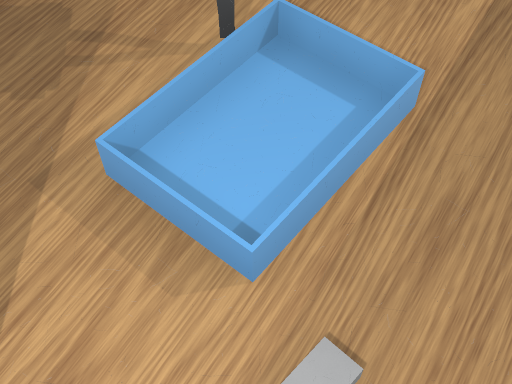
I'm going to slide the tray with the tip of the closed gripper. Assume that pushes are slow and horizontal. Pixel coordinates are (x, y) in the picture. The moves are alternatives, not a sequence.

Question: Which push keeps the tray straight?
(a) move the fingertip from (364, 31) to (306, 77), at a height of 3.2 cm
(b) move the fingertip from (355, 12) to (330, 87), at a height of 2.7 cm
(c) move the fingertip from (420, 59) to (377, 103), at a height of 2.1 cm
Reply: (a)
